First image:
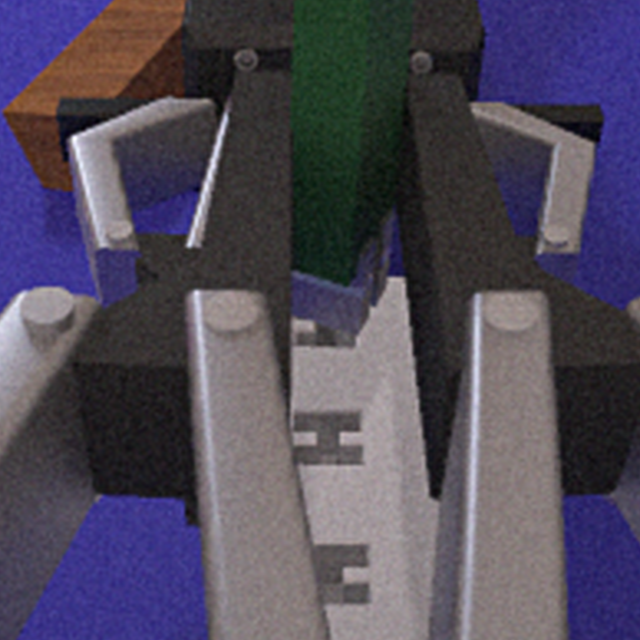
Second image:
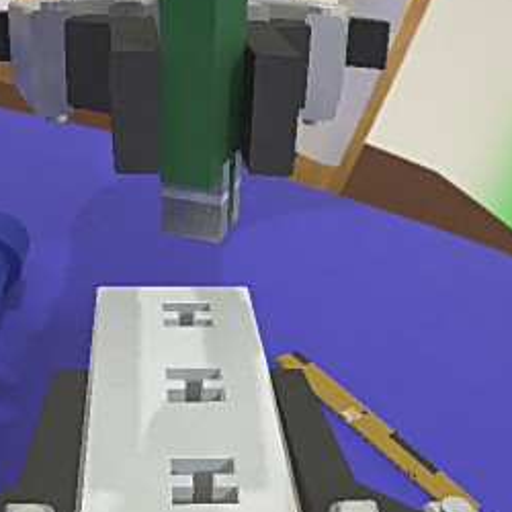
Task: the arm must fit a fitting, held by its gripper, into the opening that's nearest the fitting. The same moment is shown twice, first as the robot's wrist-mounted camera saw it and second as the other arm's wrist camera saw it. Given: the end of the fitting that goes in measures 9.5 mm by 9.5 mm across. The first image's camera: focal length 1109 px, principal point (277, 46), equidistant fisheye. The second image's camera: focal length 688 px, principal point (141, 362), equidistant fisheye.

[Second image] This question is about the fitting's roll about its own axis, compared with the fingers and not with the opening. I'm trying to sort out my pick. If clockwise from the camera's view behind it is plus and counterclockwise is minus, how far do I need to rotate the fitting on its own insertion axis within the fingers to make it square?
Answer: -24.1°
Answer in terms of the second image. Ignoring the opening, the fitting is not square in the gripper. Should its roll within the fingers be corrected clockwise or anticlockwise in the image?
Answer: Anticlockwise
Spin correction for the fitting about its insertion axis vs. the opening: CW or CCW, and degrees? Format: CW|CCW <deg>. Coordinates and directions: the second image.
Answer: CCW 24.1
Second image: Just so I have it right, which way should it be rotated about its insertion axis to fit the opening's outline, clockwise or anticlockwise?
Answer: Anticlockwise
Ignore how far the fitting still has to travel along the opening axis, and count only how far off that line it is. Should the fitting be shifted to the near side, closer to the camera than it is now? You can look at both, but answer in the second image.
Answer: Yes
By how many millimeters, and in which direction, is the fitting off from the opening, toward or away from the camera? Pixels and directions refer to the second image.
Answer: 3.0 mm away from the camera
